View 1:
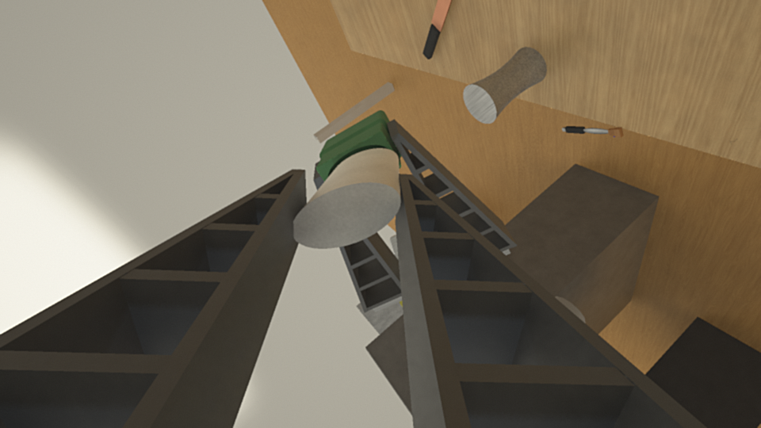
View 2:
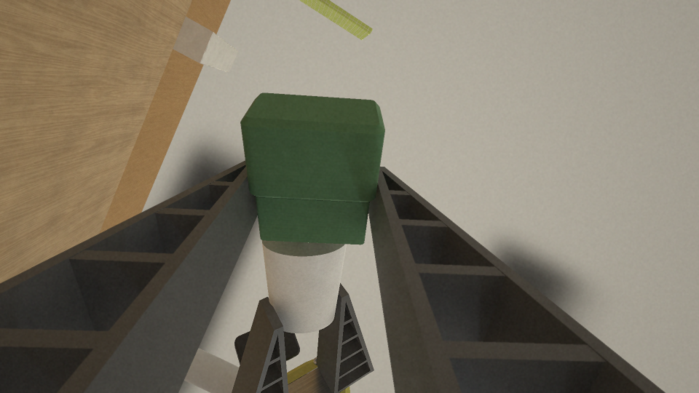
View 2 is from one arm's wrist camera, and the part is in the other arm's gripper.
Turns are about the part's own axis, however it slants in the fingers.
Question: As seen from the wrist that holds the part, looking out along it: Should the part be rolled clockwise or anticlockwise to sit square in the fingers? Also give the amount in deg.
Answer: 25 degrees clockwise
